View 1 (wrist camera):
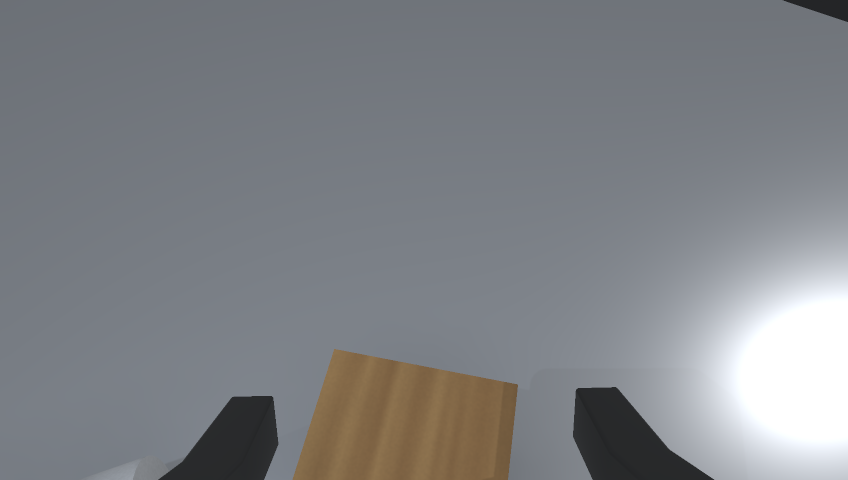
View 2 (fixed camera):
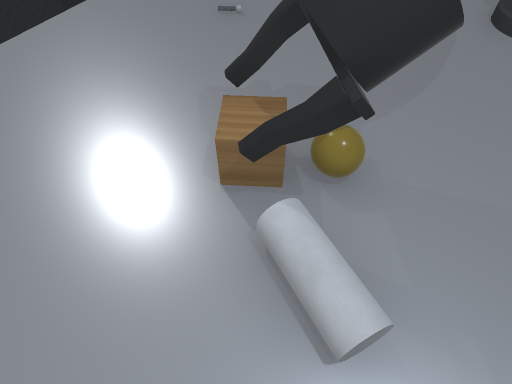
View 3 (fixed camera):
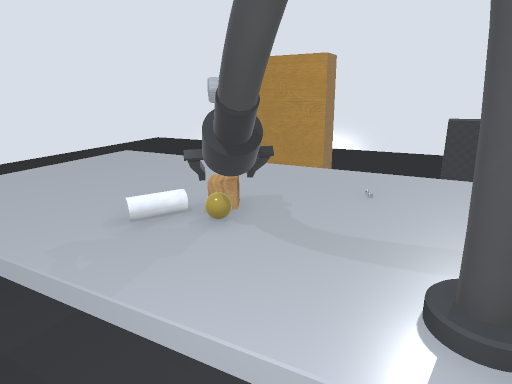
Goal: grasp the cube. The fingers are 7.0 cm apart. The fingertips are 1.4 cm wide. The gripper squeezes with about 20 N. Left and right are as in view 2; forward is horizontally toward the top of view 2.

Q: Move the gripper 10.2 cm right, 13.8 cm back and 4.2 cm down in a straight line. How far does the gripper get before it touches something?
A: About 1.8 cm
